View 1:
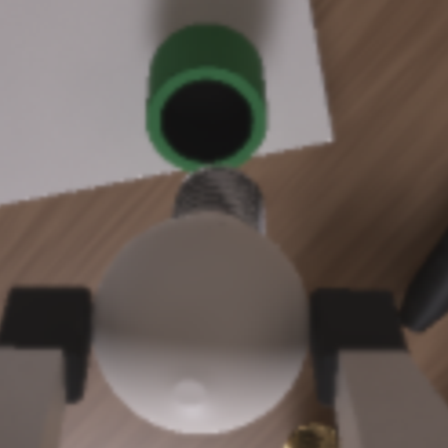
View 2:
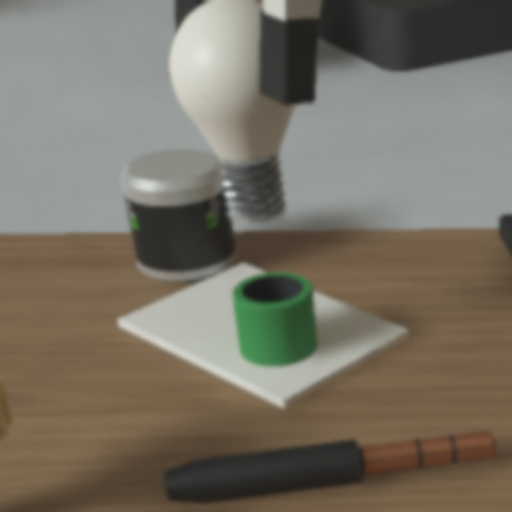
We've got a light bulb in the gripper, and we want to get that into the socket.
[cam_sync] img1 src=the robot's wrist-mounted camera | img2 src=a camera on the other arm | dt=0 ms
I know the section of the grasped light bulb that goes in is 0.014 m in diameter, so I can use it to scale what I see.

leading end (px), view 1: (220, 203)
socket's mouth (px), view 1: (206, 122)
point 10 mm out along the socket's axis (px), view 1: (206, 152)
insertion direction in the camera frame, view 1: [0.00, -0.61, 0.79]
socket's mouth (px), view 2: (272, 289)
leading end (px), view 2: (257, 213)
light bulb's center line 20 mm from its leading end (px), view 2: (245, 124)
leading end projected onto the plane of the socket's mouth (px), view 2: (267, 295)
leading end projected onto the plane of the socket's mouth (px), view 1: (218, 137)

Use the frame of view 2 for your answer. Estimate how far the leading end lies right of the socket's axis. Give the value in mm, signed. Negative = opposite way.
-1.5

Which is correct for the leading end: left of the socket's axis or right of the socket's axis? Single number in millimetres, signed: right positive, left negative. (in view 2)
-1.5

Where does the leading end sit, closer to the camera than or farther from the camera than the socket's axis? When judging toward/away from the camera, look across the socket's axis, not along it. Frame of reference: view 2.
closer

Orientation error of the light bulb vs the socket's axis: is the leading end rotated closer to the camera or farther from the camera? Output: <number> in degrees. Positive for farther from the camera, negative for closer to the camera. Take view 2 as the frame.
-5

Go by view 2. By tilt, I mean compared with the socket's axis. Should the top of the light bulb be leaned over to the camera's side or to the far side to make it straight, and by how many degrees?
To the camera's side, 5 degrees.
